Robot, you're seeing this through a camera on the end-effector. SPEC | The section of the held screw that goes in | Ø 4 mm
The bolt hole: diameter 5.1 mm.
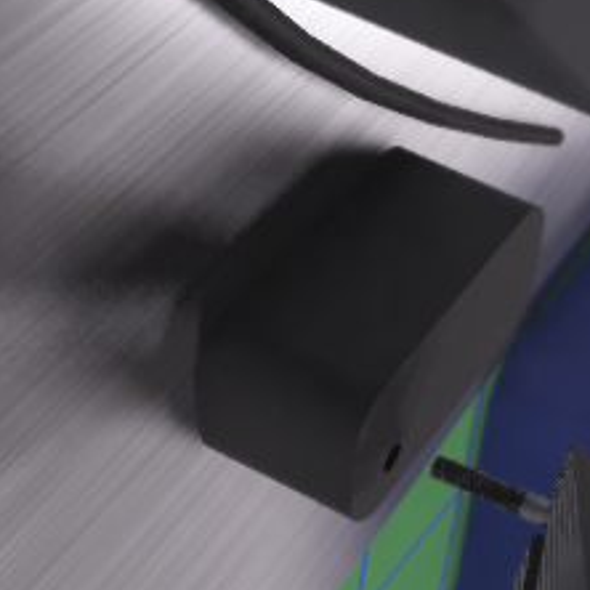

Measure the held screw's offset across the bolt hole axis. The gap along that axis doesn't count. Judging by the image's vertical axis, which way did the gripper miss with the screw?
Up
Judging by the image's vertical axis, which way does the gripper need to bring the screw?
Down
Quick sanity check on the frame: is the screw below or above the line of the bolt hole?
Above
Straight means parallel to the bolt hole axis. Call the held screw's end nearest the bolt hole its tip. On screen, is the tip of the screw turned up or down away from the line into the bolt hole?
down
